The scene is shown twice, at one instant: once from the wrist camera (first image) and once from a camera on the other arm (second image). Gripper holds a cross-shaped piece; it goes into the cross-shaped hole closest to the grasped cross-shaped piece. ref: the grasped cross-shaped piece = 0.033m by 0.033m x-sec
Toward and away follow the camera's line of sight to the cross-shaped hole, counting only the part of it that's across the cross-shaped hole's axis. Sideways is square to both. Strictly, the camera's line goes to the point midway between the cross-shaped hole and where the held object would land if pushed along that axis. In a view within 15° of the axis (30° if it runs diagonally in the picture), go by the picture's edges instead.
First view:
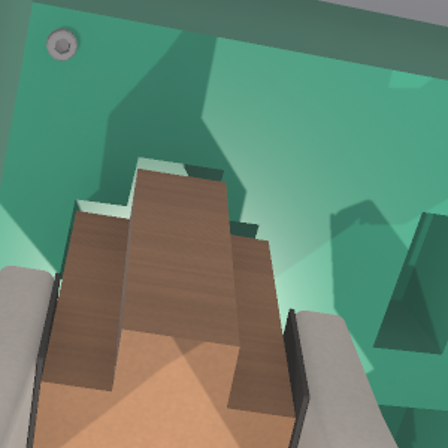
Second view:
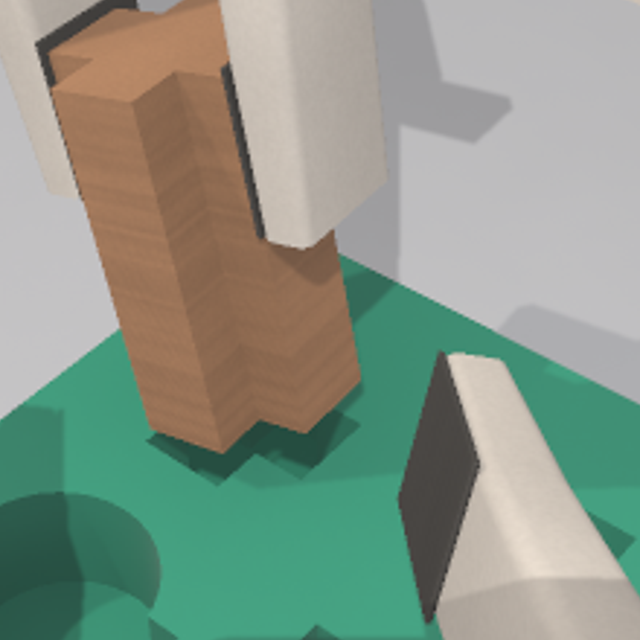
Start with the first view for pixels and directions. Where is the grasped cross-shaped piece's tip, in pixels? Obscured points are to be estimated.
(166, 265)

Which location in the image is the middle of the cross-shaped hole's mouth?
(159, 251)

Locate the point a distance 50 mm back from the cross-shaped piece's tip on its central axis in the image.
(161, 415)

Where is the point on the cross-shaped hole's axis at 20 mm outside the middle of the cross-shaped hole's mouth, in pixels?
(183, 307)

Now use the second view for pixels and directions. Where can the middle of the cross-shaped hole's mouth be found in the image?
(250, 404)

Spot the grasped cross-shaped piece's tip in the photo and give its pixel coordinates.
(250, 381)

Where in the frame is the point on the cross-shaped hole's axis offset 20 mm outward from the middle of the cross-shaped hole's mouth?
(246, 312)

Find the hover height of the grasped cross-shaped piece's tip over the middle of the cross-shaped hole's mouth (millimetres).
5 mm

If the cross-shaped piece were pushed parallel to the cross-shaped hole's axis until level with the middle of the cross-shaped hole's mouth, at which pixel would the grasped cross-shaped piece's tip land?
(251, 404)

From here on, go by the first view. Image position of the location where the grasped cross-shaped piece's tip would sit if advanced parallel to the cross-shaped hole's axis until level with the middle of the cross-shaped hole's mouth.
(160, 251)

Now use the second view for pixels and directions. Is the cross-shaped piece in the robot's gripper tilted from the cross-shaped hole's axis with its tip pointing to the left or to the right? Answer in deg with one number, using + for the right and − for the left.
9

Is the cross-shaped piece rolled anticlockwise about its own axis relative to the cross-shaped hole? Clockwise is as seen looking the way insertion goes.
yes

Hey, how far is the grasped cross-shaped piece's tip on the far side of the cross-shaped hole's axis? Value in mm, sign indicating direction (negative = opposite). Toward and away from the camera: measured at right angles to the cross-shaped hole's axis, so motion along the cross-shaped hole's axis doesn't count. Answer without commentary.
0

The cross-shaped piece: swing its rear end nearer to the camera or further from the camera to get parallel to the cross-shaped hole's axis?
nearer
